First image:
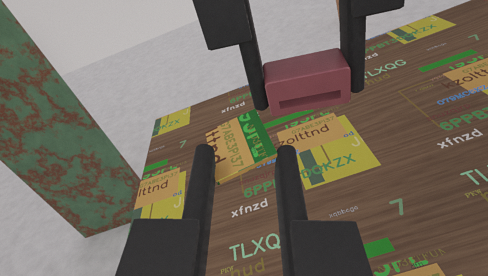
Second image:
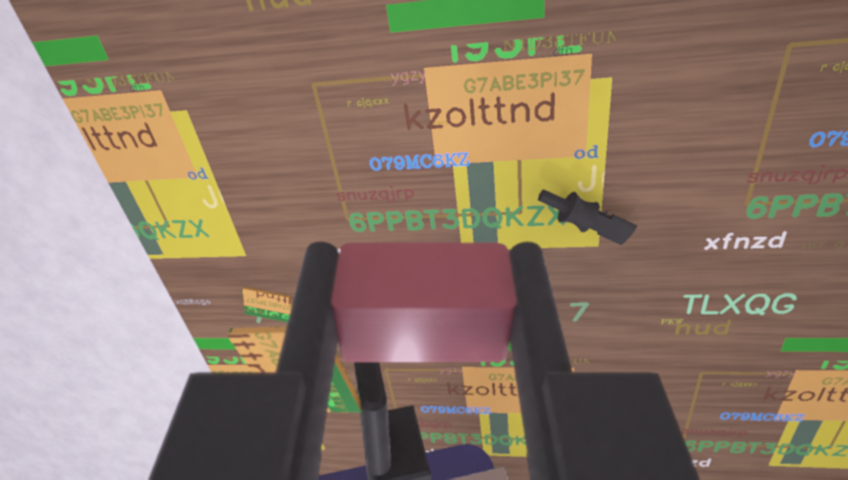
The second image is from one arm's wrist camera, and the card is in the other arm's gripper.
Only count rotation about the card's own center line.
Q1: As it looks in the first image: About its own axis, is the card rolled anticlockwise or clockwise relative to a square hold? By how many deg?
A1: 23.0° anticlockwise

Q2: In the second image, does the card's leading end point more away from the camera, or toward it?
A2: toward
